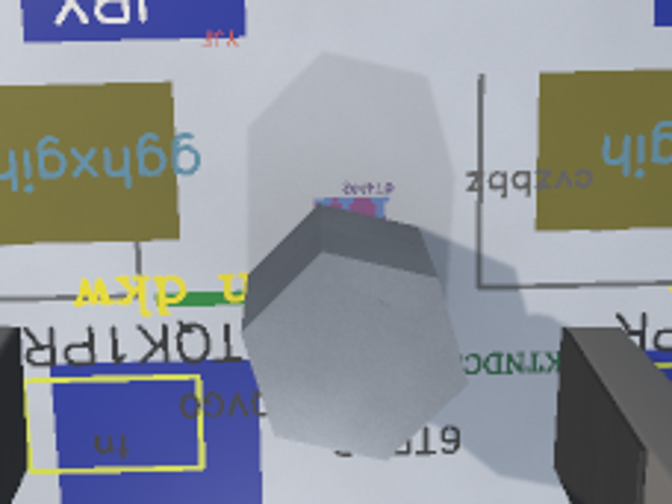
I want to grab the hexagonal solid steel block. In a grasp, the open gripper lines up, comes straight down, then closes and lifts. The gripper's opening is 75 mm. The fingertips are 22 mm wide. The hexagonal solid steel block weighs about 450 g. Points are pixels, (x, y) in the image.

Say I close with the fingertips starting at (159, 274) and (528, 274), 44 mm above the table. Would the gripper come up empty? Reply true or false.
true
